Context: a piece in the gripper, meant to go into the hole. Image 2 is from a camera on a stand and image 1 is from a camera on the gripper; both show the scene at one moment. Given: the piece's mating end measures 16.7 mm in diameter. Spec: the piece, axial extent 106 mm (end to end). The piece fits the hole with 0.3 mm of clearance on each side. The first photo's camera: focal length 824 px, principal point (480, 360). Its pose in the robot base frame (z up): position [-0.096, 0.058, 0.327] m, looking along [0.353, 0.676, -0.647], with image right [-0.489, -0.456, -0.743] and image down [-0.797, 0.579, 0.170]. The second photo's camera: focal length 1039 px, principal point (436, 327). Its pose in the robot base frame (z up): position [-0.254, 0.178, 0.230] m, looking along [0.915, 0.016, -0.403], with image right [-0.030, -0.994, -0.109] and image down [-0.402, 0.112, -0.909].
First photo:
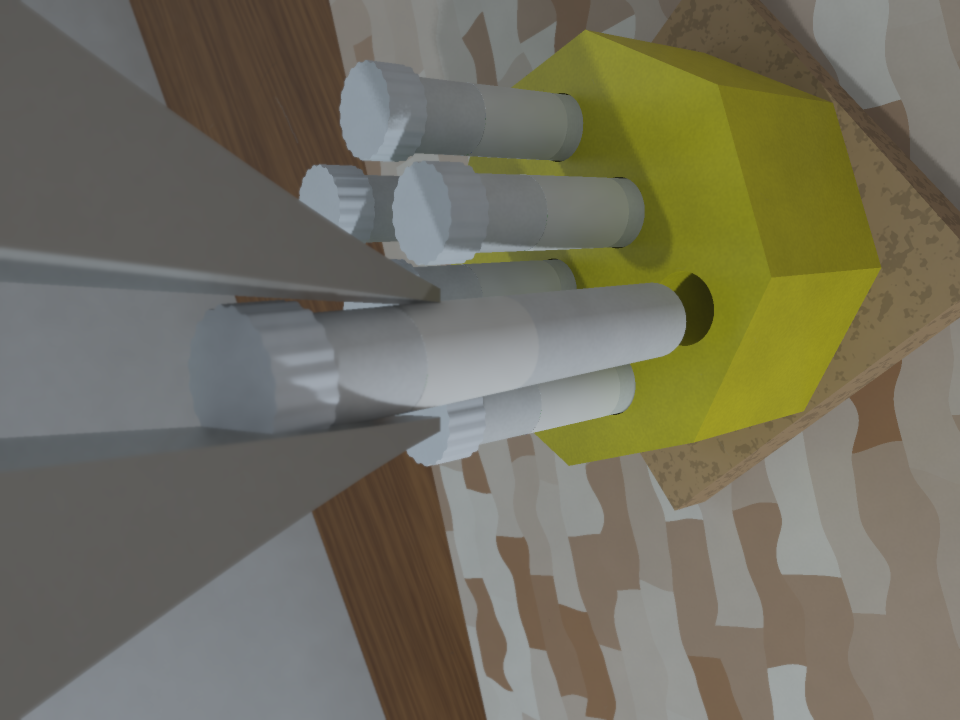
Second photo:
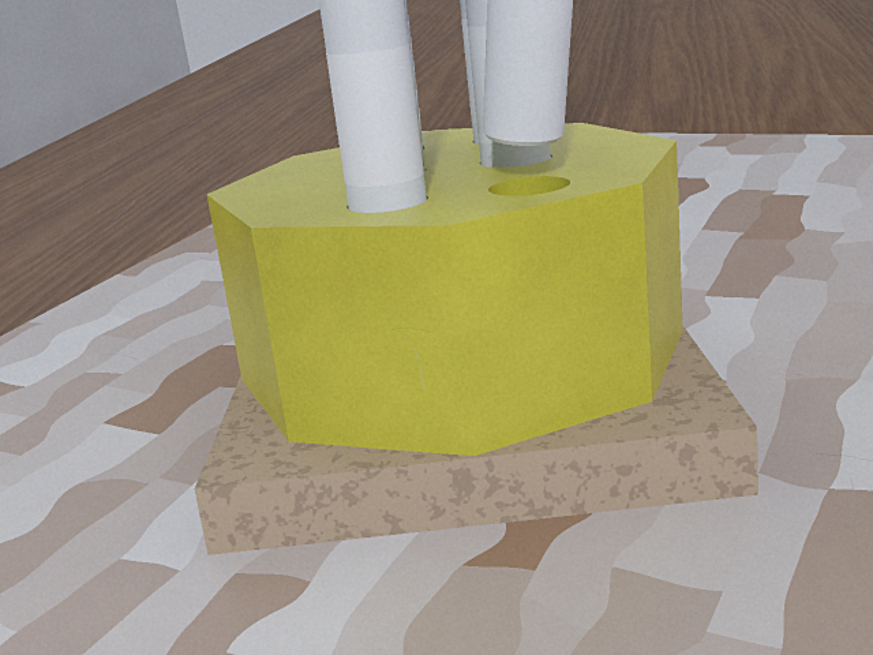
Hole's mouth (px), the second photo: (529, 185)

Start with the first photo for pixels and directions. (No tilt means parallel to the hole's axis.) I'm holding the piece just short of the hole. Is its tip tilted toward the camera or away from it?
Away from the camera.

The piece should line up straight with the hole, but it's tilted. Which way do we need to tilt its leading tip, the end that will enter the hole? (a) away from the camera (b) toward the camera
b
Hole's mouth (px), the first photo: (682, 308)
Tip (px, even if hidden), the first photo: (654, 319)
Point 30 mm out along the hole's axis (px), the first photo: (592, 319)

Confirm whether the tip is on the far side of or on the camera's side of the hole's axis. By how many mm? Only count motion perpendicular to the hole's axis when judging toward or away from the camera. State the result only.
0.4 mm to the camera's side

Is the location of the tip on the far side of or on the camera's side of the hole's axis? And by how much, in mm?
0.4 mm to the camera's side
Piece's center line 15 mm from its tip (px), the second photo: (526, 62)
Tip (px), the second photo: (522, 136)
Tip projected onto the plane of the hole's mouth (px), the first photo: (684, 316)
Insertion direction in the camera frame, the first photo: [0.78, -0.11, 0.62]
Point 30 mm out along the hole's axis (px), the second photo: (517, 39)
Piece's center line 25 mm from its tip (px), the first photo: (590, 329)
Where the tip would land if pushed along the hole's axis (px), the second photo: (527, 187)
